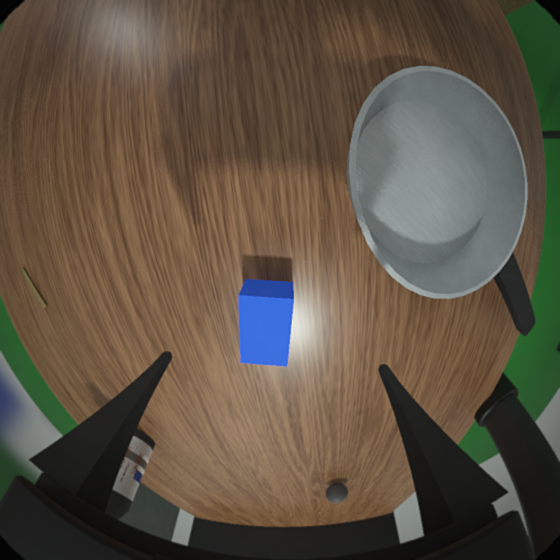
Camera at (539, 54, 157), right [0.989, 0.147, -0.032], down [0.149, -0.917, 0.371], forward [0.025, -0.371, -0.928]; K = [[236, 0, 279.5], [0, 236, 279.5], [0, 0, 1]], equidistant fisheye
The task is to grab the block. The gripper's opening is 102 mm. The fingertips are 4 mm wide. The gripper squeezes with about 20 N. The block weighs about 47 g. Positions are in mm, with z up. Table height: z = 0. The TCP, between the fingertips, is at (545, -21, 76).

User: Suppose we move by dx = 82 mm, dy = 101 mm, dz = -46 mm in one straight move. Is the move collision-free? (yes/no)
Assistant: no

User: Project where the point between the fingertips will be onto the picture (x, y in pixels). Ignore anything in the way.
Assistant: (439, 183)

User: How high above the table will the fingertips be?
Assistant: 30 mm
